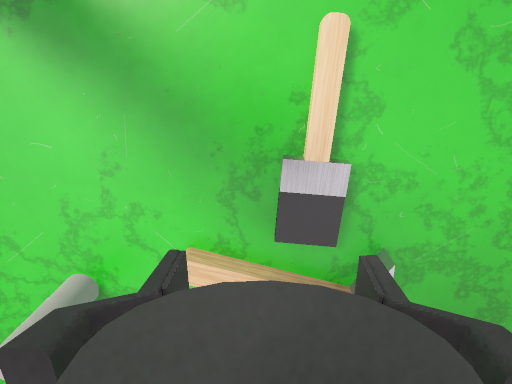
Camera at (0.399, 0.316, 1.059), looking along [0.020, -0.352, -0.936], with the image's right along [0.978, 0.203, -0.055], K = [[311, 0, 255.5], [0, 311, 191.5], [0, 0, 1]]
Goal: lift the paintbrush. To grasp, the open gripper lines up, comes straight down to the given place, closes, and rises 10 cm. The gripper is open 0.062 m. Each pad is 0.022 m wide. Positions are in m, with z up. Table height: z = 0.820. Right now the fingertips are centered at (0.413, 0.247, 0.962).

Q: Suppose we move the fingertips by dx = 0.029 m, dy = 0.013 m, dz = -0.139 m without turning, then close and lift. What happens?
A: It's held firmly, and lifts cleanly.

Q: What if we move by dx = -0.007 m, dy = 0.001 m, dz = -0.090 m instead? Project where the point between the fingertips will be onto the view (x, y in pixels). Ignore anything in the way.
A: (261, 189)

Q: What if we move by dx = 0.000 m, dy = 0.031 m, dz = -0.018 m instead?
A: (288, 186)
